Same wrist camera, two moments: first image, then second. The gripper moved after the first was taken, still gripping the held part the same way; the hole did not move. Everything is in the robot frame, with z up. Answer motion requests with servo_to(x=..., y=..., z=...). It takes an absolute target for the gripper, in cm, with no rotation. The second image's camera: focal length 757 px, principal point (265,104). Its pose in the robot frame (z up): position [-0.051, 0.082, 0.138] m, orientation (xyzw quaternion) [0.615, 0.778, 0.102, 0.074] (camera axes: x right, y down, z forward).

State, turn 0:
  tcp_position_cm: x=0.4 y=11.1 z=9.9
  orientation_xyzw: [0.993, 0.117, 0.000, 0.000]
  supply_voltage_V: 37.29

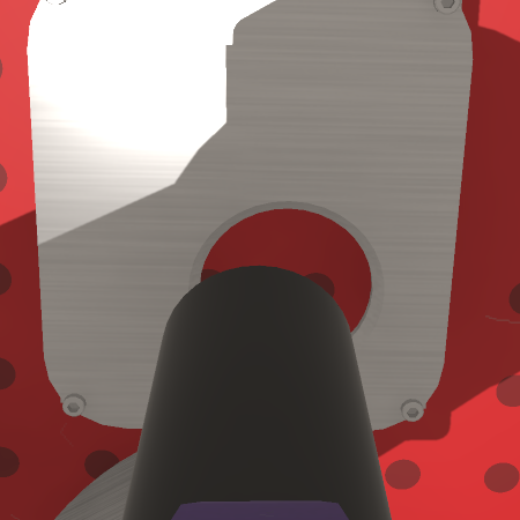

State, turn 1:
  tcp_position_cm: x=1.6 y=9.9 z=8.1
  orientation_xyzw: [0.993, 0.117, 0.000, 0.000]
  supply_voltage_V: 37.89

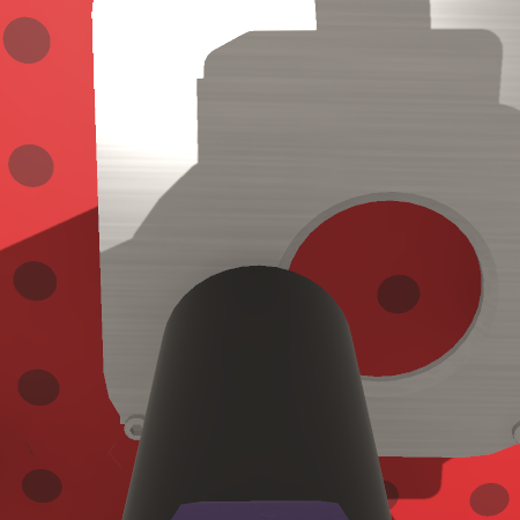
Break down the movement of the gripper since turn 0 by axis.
x=1.2 y=-1.2 z=-1.8

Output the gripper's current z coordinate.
8.1 cm
